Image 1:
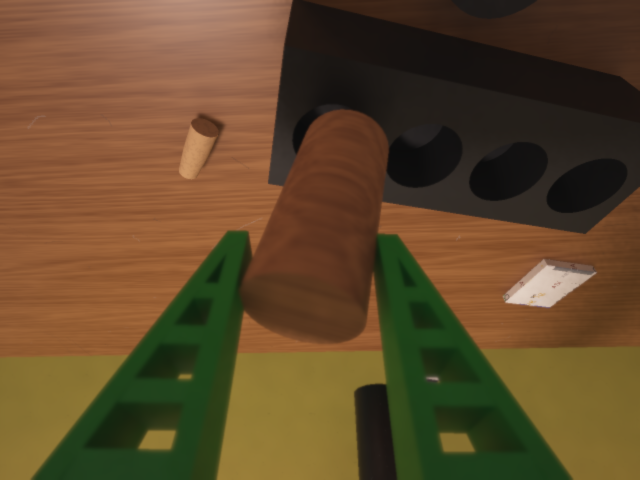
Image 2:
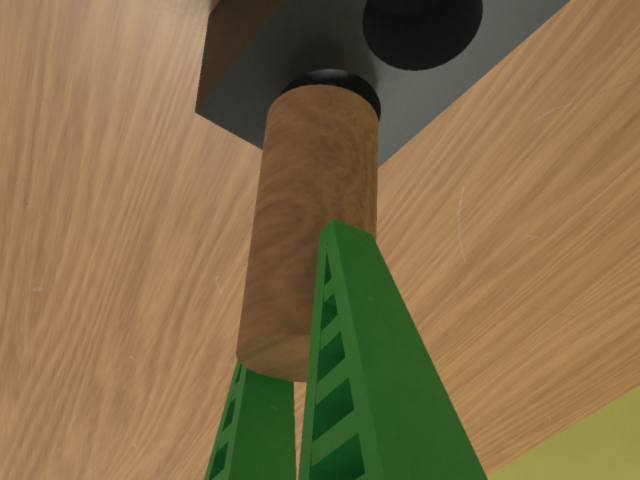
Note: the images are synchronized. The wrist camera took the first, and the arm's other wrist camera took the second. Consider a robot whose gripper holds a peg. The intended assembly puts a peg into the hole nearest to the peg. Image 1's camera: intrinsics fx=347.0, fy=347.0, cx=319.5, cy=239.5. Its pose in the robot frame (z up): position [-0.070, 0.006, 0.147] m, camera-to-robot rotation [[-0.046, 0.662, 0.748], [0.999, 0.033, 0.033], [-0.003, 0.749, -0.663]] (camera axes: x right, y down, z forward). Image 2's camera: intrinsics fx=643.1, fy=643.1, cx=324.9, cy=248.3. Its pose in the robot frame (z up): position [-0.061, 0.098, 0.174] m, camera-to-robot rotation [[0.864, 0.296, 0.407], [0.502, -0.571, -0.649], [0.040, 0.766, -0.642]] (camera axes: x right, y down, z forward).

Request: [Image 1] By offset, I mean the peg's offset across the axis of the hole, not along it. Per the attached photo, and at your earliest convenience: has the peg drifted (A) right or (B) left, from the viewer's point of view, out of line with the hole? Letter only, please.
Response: A

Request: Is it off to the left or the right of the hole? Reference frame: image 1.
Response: right

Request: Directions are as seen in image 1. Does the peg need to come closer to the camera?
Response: No.

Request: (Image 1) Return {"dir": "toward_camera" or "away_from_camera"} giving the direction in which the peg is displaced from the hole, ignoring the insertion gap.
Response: {"dir": "toward_camera"}

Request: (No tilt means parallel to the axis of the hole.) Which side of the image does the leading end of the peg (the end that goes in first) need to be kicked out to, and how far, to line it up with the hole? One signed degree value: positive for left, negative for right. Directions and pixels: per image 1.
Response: 11°

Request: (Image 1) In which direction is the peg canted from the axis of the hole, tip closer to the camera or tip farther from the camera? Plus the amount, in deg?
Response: farther, 1°

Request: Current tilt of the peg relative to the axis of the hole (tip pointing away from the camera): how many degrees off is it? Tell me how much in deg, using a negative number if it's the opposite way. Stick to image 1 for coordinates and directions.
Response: +1
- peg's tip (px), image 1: (345, 149)
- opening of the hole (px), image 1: (331, 141)
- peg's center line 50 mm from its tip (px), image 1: (309, 281)
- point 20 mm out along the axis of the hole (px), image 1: (333, 179)
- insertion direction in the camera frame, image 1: [0.00, -0.75, 0.66]
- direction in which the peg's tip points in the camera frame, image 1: [0.20, -0.73, 0.65]
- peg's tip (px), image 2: (322, 124)
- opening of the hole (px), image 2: (328, 114)
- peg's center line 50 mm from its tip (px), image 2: (307, 322)
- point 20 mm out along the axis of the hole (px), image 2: (331, 169)
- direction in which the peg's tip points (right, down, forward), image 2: [0.06, -0.87, 0.50]
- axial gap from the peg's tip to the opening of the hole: 10.6 mm
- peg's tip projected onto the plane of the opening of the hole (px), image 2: (321, 96)
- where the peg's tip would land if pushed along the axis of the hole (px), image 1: (344, 131)
